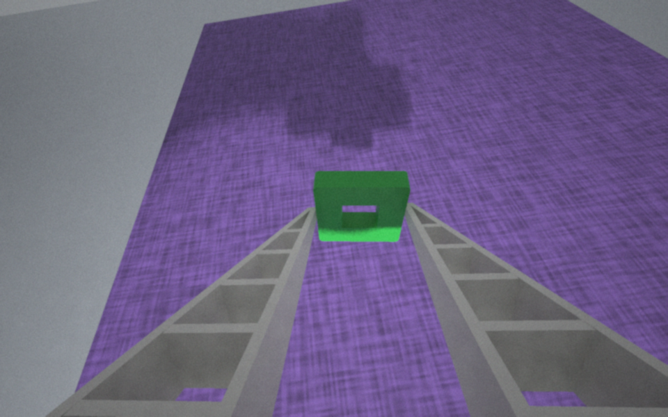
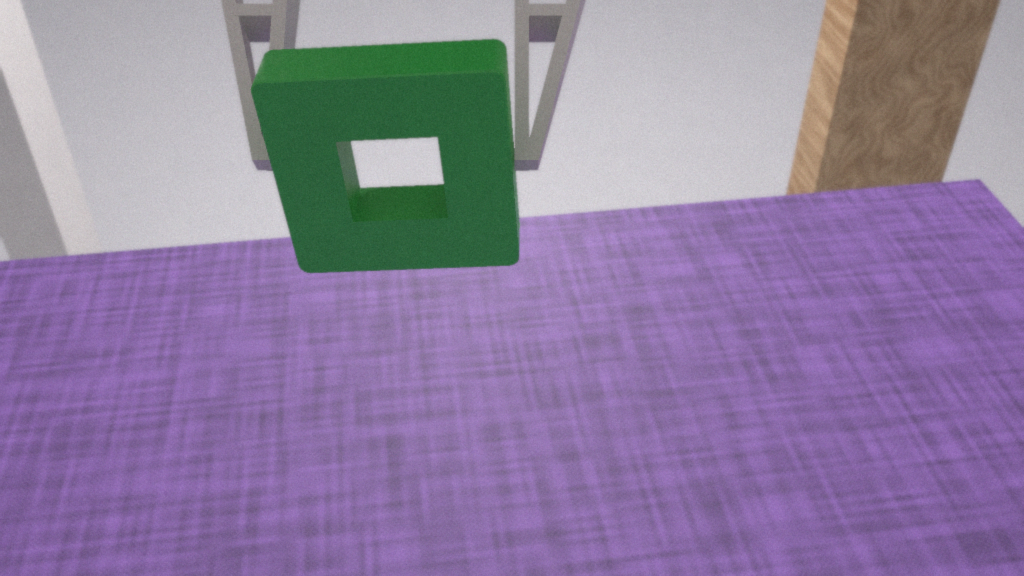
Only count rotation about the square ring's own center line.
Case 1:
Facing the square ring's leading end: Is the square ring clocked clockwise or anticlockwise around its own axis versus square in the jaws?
Anticlockwise
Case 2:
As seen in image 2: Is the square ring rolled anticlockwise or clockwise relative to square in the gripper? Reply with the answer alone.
Anticlockwise
